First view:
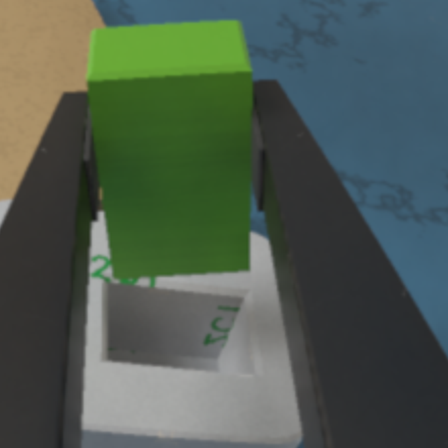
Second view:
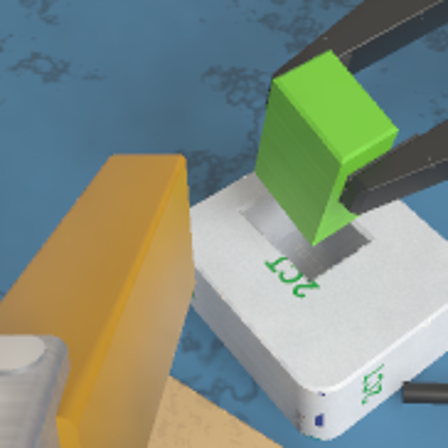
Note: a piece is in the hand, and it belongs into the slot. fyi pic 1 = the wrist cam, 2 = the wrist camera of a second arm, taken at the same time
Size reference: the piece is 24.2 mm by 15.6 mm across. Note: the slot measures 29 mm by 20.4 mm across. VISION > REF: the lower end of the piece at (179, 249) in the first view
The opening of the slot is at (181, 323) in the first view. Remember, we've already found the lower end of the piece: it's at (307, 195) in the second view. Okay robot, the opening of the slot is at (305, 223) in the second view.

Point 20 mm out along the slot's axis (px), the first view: (206, 253)
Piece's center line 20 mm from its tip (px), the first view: (174, 162)
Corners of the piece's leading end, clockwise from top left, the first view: (119, 227), (237, 220), (244, 271), (118, 279)
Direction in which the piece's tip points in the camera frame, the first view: [0.04, 0.79, 0.62]
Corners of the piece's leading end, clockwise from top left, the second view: (258, 174), (302, 149), (355, 215), (311, 243)
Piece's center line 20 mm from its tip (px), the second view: (319, 155)
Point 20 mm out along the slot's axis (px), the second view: (305, 173)
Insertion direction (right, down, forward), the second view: [-0.03, 0.69, 0.72]
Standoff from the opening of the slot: 17.5 mm
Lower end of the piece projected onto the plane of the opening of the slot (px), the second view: (306, 238)
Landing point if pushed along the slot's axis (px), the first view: (160, 310)
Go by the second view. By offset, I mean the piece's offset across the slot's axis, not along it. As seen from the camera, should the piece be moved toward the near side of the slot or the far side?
far
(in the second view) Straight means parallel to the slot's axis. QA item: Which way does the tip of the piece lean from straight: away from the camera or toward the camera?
The tip leans 13° away from the camera.
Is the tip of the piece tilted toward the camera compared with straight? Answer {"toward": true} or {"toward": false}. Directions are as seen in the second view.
{"toward": false}
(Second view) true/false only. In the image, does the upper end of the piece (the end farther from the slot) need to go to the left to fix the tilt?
true
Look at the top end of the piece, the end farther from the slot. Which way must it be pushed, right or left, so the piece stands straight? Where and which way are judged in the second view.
Left
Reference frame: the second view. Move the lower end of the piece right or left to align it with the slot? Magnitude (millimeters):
0.4 mm left
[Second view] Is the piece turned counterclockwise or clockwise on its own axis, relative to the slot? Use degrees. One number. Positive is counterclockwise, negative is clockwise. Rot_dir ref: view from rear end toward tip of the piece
-1
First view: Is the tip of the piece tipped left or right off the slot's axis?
Right
